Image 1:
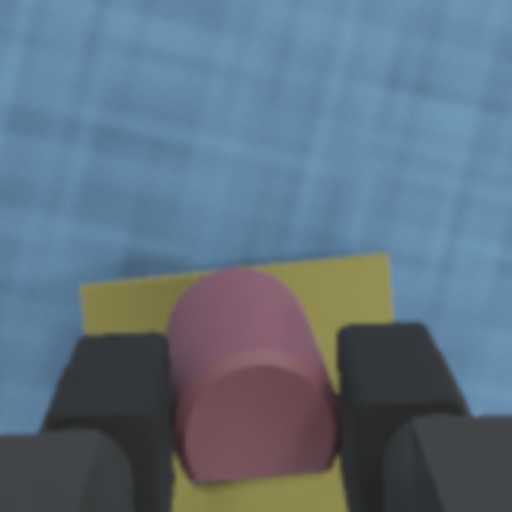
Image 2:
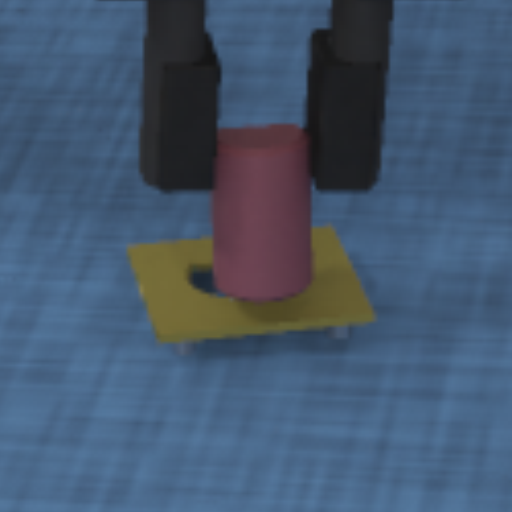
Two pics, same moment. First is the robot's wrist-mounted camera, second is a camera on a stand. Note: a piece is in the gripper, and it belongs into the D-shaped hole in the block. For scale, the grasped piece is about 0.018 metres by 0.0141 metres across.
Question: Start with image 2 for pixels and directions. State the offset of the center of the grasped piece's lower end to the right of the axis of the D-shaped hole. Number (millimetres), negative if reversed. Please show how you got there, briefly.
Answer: Tip at [263, 285], D-shaped hole at [243, 272]
Gap along the axis ≈ 4.3 mm
Pushed straight in, it lands at [264, 307]
Its miss has a component of 19.9 px to the right
Scale that way ≈ 5.42 px/mm
Offset = 19.9 / 5.42 = 3.7 mm
So: 3.7
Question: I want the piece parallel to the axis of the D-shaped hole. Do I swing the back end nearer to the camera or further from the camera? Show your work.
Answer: Tip at [263, 285]
20 mm back along its center line: [260, 182]
If it were straight, that would be at [262, 185]
The difference has a component of 3.2 px further from the camera
At about 2.34 px/mm, that's 3.2 / 2.34 = 1.4 mm
Its back end leans asin(1.4 / 20) = 4° that way, so its tip points nearer to the camera
So: nearer
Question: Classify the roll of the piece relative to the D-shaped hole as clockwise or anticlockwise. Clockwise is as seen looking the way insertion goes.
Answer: clockwise
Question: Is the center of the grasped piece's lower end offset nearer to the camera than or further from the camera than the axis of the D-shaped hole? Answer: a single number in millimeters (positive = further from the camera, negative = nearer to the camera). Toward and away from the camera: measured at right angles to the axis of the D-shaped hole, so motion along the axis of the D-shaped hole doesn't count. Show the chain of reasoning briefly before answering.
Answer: Image 2: tip at [263, 285], D-shaped hole at [243, 272]
Image 1: tip at [236, 334], D-shaped hole at [252, 435]
Let g be the gap along the axis, d the offset away from image 2's camera, and s the offset to the right in image 2
s ≈ 3.7 mm
In image 2 it looks -2.5 mm out along the axis: 0.9 g + 0.44 d = -2.5
In image 1 it looks -12.3 mm out along the axis: 0.37 g + 0.89 d - 0.28 s = -12.3
Solving: g = 4.3 mm, d = -14.4 mm
So: -14.4
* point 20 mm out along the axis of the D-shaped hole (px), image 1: [267, 500]
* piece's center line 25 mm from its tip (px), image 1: [256, 419]
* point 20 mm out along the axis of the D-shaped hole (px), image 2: [241, 173]
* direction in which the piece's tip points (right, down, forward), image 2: [0.06, 0.90, 0.43]
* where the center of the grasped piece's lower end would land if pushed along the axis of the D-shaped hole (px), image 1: [234, 324]
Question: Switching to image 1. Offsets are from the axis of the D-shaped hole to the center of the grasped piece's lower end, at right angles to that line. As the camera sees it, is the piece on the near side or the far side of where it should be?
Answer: the near side
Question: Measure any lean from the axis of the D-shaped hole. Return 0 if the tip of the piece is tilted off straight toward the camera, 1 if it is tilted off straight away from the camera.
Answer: 0
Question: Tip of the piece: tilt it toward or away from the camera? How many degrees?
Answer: Away, 4°
